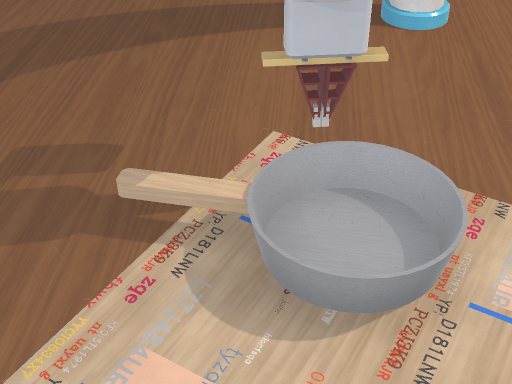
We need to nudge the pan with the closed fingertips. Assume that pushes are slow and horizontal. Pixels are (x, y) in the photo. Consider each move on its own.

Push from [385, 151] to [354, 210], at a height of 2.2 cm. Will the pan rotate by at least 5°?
No.

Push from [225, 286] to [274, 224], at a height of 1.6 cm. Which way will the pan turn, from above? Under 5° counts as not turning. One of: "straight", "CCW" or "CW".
CW

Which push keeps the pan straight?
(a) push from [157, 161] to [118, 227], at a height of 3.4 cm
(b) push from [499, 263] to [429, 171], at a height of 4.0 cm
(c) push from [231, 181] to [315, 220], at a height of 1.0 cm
(c)

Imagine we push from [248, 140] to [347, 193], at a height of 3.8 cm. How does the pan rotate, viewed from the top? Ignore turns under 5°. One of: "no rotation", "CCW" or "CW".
CW

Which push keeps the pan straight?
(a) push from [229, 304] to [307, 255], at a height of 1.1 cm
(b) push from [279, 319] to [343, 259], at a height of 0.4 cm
(a)
